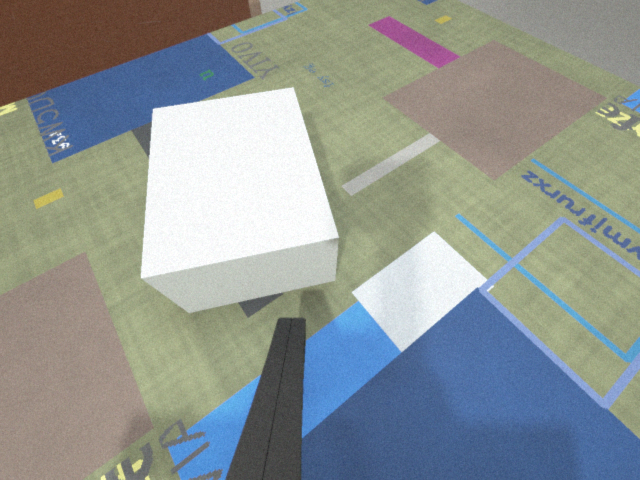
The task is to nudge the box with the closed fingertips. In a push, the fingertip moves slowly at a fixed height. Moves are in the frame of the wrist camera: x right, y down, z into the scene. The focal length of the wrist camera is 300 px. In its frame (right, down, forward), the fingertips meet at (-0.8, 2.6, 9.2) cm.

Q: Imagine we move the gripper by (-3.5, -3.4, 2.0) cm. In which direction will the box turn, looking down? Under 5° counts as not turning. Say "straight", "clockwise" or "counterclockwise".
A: clockwise
